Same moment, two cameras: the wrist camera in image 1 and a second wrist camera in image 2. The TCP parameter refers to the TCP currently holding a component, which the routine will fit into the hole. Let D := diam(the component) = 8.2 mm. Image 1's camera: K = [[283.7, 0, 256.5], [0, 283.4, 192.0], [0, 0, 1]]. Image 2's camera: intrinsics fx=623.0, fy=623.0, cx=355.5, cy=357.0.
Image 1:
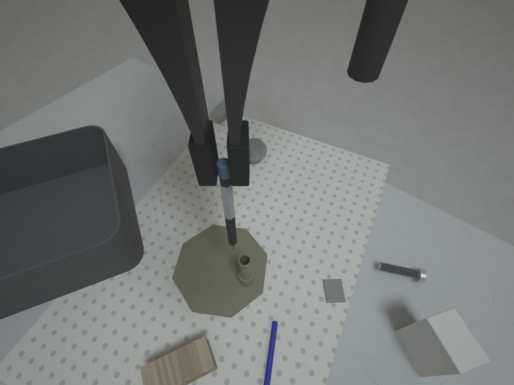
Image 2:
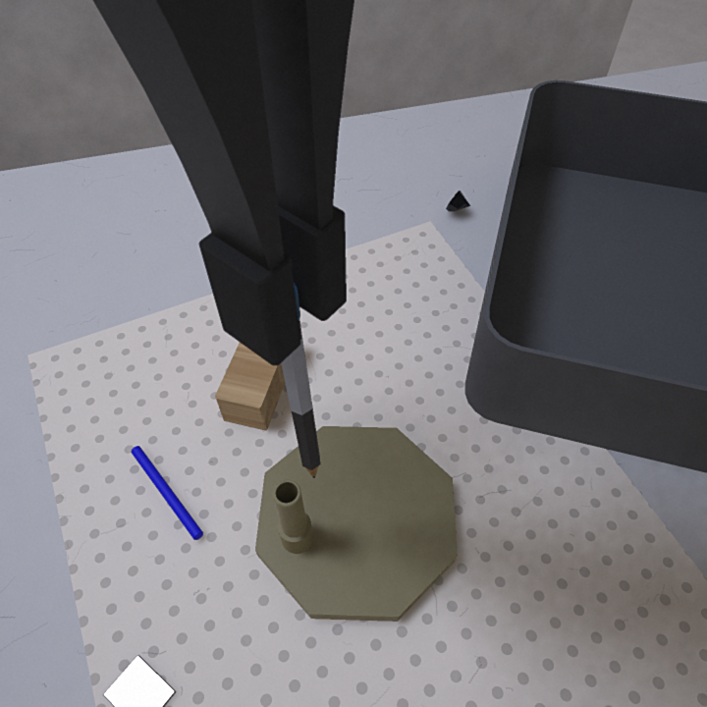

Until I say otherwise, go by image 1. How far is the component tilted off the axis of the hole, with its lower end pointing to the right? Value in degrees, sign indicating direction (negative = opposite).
-1
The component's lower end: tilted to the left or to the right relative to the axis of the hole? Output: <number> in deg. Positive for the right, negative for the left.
-1
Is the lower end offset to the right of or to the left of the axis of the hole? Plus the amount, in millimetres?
left, 9 mm
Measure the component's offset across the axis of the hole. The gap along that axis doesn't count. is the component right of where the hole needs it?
no
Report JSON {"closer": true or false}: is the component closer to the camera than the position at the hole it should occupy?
{"closer": false}
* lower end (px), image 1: (233, 249)
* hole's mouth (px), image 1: (244, 259)
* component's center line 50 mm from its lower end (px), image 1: (230, 222)
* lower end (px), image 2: (314, 477)
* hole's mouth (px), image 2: (286, 492)
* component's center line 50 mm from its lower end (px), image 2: (304, 420)
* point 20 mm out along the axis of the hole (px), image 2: (281, 472)
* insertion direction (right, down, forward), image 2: [0.00, 0.58, 0.82]
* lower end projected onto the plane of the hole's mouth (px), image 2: (315, 485)
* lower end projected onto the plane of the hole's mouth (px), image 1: (234, 252)
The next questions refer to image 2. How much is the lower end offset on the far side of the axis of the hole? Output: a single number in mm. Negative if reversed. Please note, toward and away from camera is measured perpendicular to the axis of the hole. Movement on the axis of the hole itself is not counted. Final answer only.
0
